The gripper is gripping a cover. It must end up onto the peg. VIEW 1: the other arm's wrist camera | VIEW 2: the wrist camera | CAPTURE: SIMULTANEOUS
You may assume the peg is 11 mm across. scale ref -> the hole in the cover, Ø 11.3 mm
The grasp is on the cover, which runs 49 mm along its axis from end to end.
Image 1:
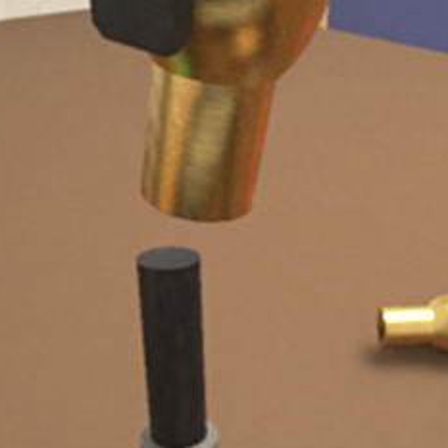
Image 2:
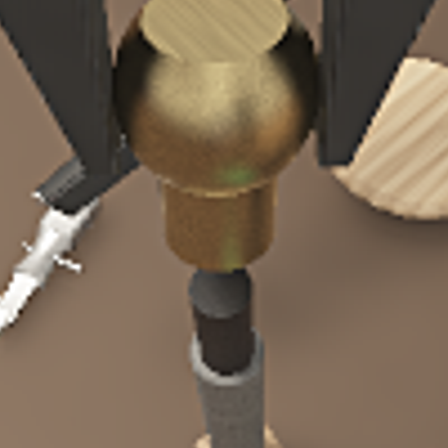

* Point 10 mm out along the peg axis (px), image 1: (164, 200)
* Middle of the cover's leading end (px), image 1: (196, 197)
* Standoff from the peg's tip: 11.3 mm
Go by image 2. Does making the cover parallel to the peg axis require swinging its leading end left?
No
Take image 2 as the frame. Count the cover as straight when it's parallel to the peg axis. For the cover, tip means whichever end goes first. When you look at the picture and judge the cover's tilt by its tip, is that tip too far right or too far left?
The tip is too far left.
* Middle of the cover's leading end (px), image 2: (219, 229)
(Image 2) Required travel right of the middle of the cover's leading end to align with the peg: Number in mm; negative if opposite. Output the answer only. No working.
-0.8
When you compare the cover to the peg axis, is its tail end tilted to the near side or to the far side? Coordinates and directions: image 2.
Far side
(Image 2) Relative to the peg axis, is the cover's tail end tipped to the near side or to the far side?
Far side
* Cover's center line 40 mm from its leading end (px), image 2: (215, 61)
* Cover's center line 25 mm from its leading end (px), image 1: (220, 34)
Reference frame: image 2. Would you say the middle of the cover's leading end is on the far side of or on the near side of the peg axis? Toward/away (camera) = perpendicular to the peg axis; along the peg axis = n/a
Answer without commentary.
Far side
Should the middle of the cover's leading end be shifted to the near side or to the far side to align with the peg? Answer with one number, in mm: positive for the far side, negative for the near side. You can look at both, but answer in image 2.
-6.5
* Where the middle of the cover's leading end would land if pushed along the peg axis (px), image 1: (199, 264)
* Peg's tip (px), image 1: (168, 257)
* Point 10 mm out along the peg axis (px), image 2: (218, 267)
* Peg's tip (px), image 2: (220, 288)
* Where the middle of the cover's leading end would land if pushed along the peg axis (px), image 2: (222, 254)
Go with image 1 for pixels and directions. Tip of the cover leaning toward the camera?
No
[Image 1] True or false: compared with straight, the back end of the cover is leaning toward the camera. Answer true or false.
true
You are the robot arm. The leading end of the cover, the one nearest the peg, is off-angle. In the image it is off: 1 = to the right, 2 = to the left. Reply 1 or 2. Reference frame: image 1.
2
